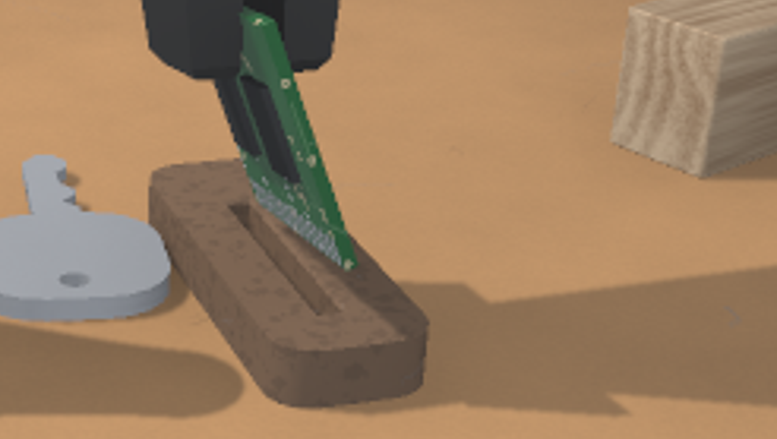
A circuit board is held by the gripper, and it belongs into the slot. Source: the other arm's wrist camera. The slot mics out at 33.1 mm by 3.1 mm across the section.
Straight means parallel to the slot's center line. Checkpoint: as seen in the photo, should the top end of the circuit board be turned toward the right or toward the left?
right

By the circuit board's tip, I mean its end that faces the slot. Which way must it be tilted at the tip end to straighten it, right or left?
left

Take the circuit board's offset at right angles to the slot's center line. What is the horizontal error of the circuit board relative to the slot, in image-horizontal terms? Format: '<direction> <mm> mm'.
right 2.6 mm

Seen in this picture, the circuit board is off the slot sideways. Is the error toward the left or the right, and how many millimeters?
Toward the right, 2.6 mm

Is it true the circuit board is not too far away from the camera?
Yes

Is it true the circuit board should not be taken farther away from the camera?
No
